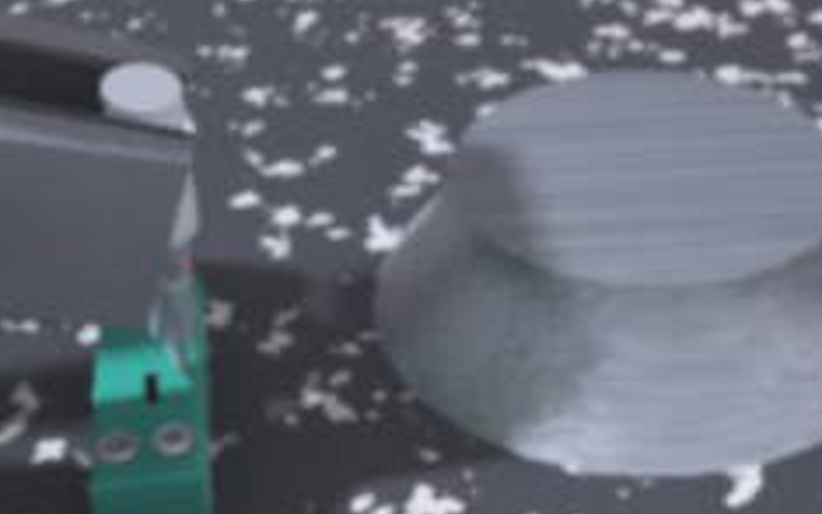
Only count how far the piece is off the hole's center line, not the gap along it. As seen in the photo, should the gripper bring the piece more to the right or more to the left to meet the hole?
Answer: It should bring it more to the left.

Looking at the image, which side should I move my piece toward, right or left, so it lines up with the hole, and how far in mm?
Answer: Left, 3.7 mm
